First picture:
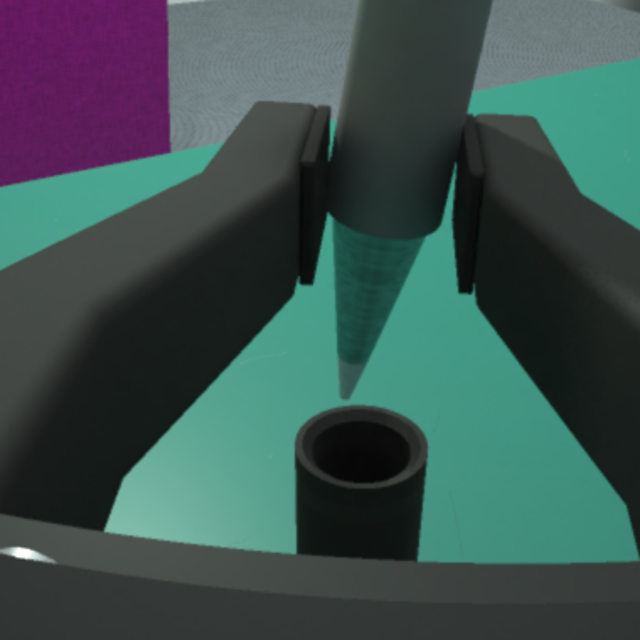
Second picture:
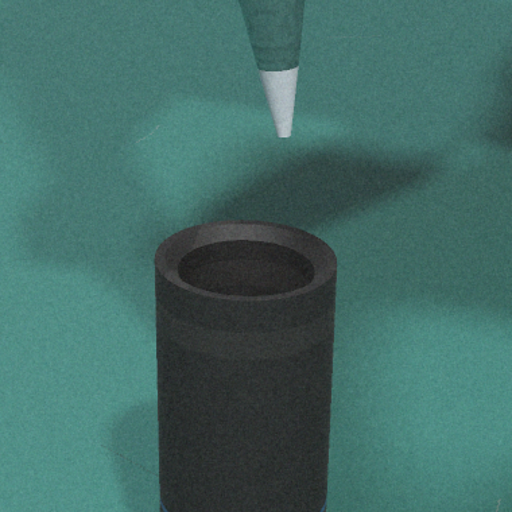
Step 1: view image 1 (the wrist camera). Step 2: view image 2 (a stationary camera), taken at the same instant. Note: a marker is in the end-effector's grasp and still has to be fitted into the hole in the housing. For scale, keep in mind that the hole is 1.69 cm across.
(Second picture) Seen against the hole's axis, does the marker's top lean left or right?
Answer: left
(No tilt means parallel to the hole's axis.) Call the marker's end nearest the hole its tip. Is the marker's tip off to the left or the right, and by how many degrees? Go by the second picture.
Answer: The right, 6.2°
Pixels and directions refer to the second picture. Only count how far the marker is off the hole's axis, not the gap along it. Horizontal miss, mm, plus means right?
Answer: 4.3 mm
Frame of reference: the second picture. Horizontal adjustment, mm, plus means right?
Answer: -4.3 mm
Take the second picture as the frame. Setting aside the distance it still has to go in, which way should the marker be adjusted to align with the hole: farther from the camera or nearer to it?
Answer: Nearer
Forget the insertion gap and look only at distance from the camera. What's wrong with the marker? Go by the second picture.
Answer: Too far from the camera.
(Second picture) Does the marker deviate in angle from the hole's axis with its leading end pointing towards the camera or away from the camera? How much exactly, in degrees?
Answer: 5.2° towards
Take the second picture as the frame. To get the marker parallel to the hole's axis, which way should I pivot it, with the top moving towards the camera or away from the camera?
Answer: towards
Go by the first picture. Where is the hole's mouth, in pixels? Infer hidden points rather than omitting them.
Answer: (361, 444)
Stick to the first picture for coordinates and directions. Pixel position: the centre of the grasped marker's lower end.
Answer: (345, 396)
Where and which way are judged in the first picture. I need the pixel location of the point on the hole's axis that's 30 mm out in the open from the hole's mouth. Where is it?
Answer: (368, 293)
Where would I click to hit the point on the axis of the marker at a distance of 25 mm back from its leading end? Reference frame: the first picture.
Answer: (371, 263)
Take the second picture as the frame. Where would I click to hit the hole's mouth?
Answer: (246, 258)
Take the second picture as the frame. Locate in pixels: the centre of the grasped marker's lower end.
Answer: (284, 135)
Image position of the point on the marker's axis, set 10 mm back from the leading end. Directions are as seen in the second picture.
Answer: (276, 53)
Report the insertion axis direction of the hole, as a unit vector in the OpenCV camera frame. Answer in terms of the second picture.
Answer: [-0.07, 0.83, 0.55]
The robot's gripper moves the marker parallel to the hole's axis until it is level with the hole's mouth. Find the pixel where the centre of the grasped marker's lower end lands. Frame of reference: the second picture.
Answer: (281, 243)
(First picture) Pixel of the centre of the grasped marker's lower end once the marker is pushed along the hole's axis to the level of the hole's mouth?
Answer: (343, 465)
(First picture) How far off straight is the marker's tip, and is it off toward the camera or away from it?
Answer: 3.4°, away from the camera
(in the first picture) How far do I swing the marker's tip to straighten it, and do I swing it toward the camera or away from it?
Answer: 3.4°, toward the camera
